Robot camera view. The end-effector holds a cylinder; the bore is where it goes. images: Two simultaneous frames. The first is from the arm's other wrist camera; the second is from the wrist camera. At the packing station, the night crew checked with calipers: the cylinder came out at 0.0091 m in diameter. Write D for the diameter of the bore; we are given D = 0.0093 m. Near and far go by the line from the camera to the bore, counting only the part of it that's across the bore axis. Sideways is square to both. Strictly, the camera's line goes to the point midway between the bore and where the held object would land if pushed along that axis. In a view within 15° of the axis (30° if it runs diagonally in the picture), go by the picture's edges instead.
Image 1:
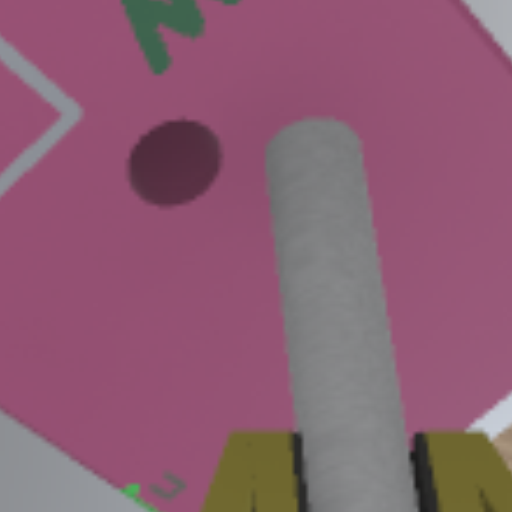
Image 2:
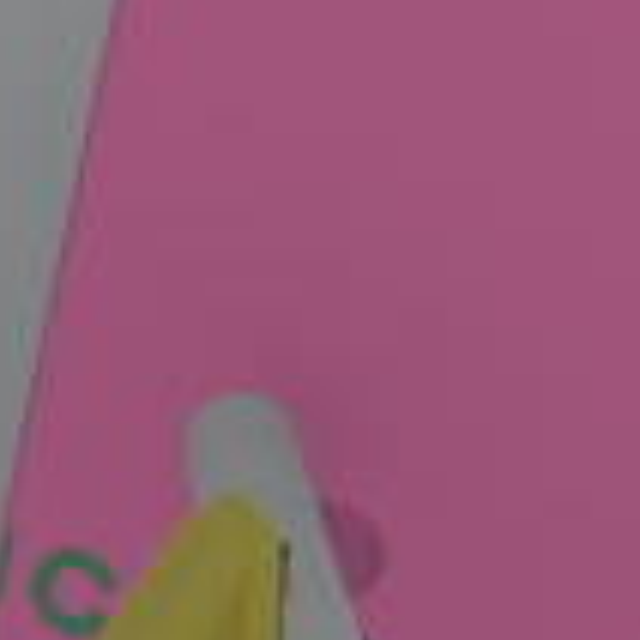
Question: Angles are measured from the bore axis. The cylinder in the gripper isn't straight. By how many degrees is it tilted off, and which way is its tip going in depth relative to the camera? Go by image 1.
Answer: 9°, tip toward the camera
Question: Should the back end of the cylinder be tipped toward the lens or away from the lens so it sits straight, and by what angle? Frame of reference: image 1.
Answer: Toward the lens, 9°
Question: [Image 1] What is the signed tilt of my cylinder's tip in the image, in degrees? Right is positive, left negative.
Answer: 17°
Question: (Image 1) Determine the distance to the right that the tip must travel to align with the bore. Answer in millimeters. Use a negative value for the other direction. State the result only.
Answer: -12
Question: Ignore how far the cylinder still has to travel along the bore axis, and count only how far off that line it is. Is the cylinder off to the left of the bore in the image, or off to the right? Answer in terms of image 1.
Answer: It's off to the right.
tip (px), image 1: (311, 142)
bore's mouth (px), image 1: (175, 163)
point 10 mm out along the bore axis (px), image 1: (204, 221)
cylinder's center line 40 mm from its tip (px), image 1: (360, 503)
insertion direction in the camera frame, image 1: [-0.25, -0.66, 0.70]
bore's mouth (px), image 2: (332, 552)
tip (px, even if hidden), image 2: (237, 437)
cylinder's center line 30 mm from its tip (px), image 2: (280, 596)
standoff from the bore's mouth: 1 mm
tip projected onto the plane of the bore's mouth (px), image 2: (240, 431)
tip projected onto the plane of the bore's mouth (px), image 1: (306, 136)
